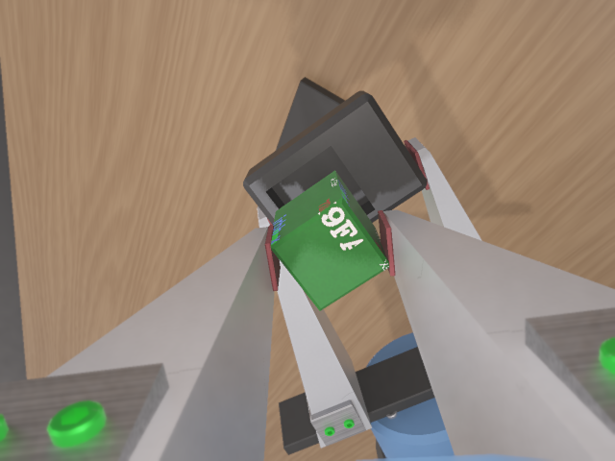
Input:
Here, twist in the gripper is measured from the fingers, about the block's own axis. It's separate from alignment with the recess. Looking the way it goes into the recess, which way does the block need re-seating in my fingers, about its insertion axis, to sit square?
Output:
Clockwise

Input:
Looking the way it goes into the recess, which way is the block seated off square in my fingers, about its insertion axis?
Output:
Counterclockwise

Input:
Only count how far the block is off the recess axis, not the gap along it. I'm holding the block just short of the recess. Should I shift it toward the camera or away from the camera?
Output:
I should shift it toward the camera.

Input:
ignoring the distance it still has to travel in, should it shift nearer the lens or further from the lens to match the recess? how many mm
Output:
nearer the lens, 2.0 mm

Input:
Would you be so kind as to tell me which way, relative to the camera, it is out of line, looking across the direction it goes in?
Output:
Away from the camera

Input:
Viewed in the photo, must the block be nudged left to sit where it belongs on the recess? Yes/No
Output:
Yes
